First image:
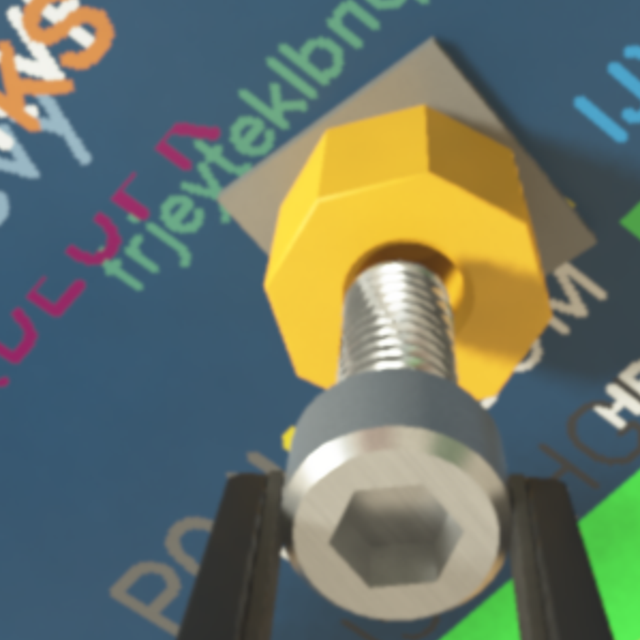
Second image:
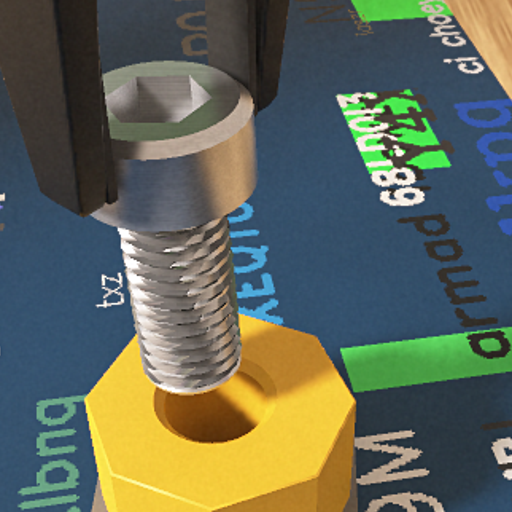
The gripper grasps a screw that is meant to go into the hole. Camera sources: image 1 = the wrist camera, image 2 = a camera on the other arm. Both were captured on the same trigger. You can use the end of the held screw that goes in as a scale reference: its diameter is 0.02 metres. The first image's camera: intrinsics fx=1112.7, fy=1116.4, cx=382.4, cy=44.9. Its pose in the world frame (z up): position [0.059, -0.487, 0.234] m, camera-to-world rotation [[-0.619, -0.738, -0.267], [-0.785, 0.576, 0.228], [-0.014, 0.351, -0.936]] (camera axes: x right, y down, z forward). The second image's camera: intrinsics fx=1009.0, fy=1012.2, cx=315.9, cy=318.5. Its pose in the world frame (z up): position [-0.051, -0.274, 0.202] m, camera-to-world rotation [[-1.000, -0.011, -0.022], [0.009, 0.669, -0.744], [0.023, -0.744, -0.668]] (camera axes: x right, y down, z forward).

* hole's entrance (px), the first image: (408, 296)
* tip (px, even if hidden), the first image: (397, 307)
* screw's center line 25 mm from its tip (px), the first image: (397, 390)
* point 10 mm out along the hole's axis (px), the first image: (408, 327)
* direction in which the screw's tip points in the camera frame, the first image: [0.02, -0.30, 0.95]
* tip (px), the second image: (193, 362)
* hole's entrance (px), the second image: (215, 396)
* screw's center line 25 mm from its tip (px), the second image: (179, 260)
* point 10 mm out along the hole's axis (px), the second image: (213, 361)
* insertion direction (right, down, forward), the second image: [-0.02, 0.74, 0.67]
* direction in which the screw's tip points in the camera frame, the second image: [0.02, 0.77, 0.64]
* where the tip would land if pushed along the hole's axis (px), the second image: (195, 394)
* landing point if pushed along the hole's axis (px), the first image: (397, 280)
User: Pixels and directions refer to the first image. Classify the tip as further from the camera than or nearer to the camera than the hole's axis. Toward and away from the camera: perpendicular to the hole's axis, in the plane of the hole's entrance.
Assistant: nearer
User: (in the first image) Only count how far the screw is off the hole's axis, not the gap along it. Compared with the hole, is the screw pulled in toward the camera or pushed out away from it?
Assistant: Pulled in
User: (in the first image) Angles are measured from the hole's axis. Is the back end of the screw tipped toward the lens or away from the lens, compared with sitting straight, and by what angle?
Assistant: Toward the lens, 3°
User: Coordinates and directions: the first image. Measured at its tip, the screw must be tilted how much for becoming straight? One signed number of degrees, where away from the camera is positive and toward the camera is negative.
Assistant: -3°
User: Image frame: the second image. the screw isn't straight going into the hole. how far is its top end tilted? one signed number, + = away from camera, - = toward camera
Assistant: +2°
